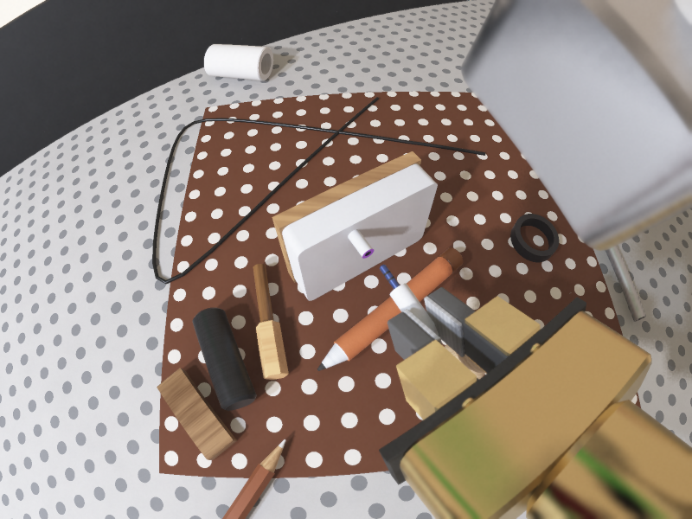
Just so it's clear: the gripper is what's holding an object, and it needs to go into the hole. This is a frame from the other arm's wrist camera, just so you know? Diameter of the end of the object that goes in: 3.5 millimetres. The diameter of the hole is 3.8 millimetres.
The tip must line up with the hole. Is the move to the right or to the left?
Left

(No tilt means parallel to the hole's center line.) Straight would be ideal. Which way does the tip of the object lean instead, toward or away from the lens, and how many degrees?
Toward the lens, 4°

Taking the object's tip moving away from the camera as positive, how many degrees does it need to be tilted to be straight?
4°

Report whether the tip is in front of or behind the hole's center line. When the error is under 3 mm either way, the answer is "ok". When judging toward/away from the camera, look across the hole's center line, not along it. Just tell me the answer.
In front

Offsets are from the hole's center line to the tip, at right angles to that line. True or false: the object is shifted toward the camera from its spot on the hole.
True

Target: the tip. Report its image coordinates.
[381, 266]

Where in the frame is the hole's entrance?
[368, 253]

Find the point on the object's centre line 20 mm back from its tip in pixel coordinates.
[405, 299]

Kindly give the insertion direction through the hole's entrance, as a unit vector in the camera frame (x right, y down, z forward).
[-0.53, -0.74, 0.41]

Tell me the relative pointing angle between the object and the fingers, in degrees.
35 degrees

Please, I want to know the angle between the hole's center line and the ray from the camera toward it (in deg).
67 degrees

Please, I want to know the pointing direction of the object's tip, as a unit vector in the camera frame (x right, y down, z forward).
[-0.53, -0.78, 0.34]

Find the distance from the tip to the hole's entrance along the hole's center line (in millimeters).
11.9 mm

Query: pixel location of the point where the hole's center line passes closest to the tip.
[381, 271]
